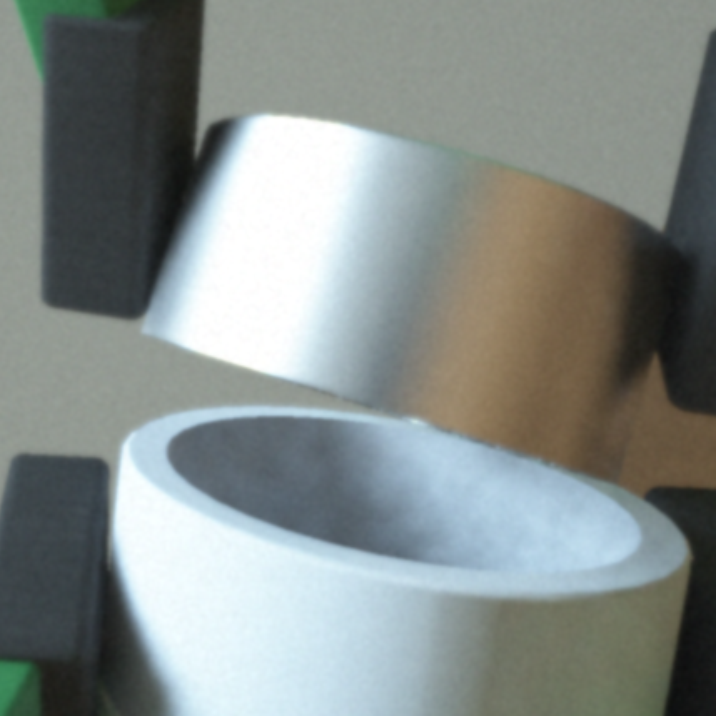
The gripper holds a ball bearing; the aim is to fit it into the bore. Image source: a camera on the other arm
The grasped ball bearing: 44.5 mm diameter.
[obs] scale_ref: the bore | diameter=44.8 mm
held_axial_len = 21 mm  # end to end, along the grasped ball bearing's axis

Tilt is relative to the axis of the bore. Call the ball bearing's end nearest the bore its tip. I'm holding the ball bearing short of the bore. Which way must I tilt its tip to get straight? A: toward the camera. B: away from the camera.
B
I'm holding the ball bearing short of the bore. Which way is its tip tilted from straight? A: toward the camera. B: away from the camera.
A
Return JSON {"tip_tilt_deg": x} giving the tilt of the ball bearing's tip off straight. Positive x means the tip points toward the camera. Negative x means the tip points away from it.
{"tip_tilt_deg": 13}
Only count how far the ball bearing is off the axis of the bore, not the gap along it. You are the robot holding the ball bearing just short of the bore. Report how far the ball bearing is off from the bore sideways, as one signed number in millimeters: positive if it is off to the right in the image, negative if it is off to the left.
-3 mm
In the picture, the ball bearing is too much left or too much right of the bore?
Too much left
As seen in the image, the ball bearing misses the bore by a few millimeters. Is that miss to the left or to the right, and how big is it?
To the left, 3 mm
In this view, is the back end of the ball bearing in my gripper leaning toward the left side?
No
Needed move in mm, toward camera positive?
-5 mm
